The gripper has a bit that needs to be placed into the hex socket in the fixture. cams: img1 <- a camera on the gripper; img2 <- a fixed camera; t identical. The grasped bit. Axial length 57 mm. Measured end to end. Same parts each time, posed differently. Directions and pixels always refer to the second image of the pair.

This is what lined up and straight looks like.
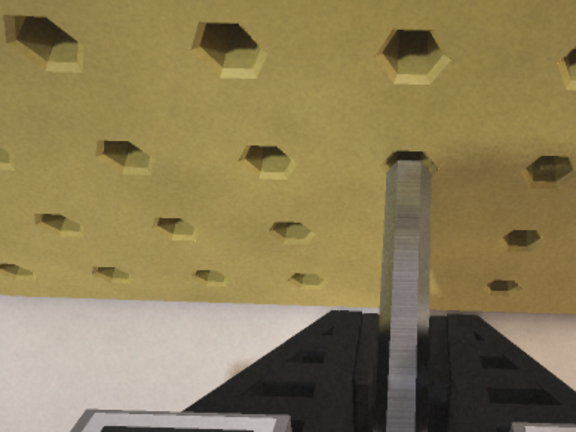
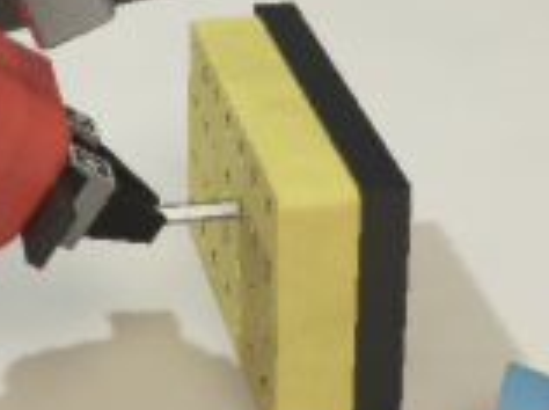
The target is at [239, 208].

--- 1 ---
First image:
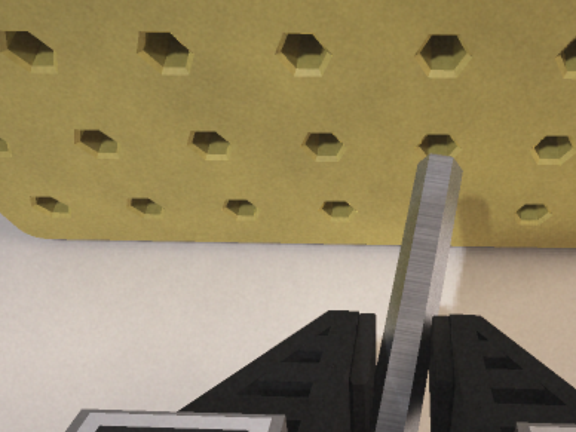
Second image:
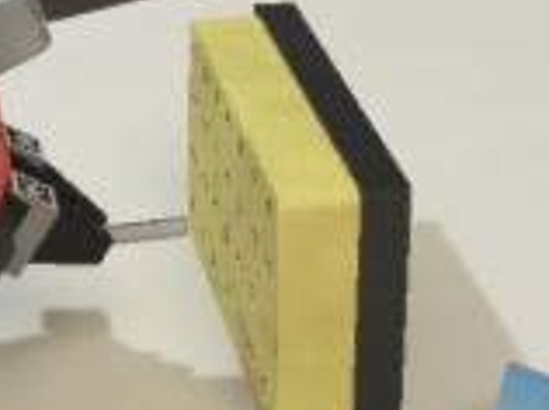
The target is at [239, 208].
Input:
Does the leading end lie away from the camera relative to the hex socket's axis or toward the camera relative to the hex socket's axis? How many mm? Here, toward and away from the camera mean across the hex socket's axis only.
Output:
away, 2.3 mm

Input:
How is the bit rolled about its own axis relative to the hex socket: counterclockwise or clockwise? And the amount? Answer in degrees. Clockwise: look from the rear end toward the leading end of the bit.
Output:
clockwise, 2°

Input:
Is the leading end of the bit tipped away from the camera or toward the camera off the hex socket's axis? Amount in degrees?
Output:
toward, 11°
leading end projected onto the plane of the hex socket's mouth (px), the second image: [239, 221]
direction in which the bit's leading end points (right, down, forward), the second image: [0.99, -0.11, 0.11]

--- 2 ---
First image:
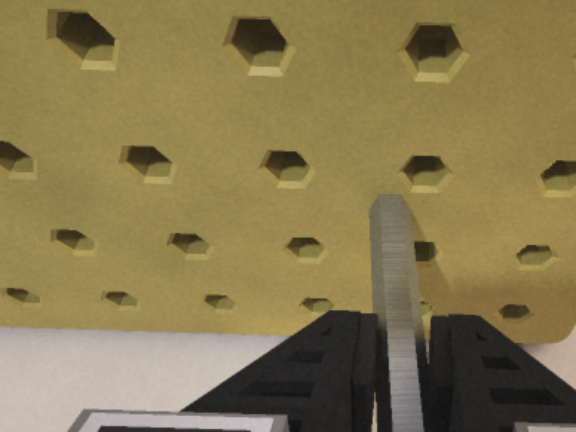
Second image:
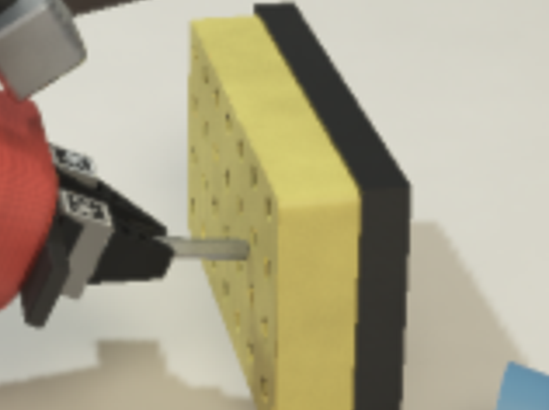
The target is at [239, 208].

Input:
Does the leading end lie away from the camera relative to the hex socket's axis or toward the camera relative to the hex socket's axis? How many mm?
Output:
toward, 11.5 mm

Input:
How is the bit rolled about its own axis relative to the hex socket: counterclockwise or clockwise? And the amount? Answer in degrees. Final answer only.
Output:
clockwise, 1°

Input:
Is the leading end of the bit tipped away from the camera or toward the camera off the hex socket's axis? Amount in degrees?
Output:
away, 9°
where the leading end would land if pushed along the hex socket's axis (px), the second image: [248, 249]
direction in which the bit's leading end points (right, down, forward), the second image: [0.91, 0.10, 0.41]
